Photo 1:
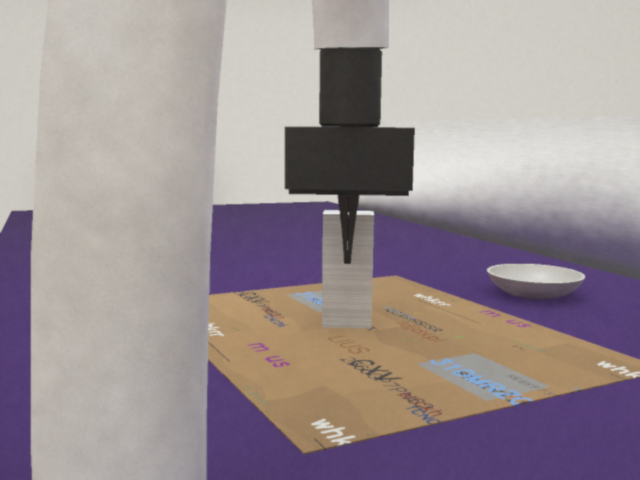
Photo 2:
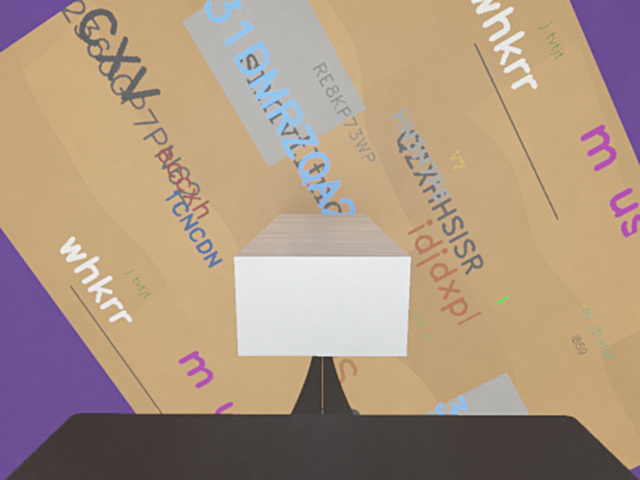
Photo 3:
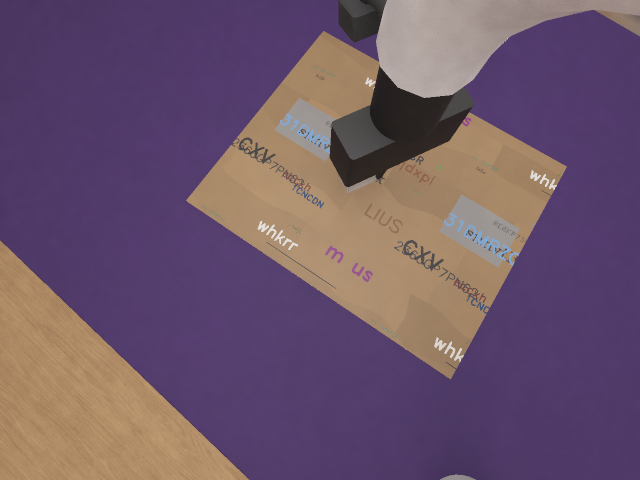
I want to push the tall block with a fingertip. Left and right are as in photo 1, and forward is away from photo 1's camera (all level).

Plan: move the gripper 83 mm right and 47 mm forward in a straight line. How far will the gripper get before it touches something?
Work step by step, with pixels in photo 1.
Path of the gripper's tip: (347, 263) to (425, 255)
Height above the table: 71 mm to 71 mm
After 25 mm, a finger hits the tall block at (363, 214).
Answer: About 25 mm
